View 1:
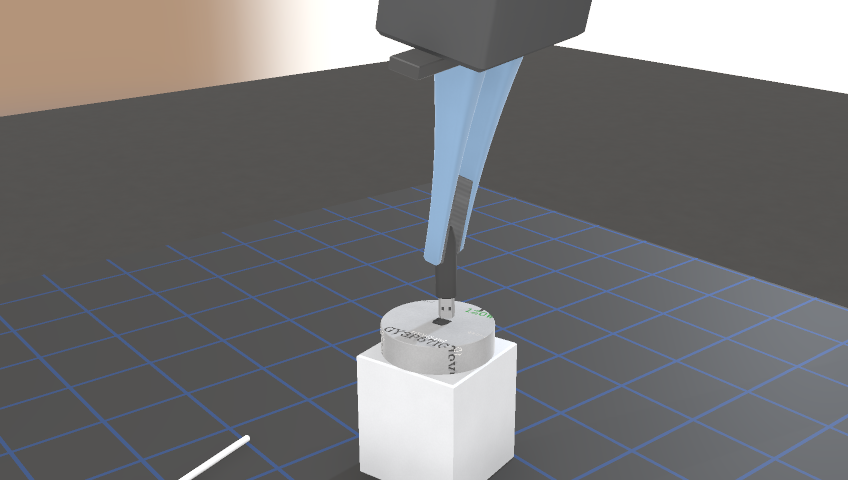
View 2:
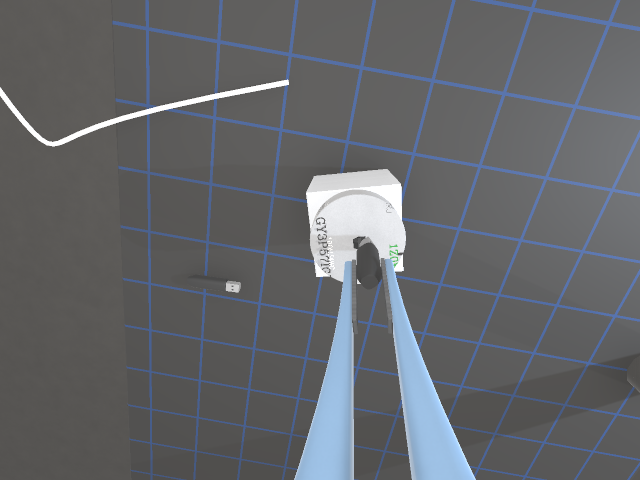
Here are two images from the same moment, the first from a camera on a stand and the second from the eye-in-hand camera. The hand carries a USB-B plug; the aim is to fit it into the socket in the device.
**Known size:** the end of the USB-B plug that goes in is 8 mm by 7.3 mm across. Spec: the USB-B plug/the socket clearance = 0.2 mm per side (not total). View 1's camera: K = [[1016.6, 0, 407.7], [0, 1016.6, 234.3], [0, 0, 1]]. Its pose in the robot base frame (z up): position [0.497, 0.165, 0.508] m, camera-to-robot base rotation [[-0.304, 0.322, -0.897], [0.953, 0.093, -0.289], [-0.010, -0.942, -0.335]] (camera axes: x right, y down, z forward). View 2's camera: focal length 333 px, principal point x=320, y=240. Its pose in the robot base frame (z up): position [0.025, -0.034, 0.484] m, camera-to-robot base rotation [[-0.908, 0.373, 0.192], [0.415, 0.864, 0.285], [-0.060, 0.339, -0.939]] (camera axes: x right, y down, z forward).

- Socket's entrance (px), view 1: x=441, y=321
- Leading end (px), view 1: x=446, y=315
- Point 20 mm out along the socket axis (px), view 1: x=441, y=285
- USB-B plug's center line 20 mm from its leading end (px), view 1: x=446, y=279
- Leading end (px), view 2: x=367, y=244
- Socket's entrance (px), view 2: x=359, y=243
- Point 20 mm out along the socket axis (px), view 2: x=361, y=255
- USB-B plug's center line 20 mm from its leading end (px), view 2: x=367, y=257
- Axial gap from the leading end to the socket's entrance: 2.0 mm
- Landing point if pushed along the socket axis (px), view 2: x=366, y=243
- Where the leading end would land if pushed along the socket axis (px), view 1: x=446, y=319
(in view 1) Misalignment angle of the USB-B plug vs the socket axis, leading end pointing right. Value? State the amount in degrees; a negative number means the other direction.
1
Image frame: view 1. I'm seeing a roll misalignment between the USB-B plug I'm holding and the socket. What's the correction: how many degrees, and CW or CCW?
31° CW
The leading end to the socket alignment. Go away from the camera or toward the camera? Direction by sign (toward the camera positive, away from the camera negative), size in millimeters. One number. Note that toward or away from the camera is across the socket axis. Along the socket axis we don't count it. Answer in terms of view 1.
3.3
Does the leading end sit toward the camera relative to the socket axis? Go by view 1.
No
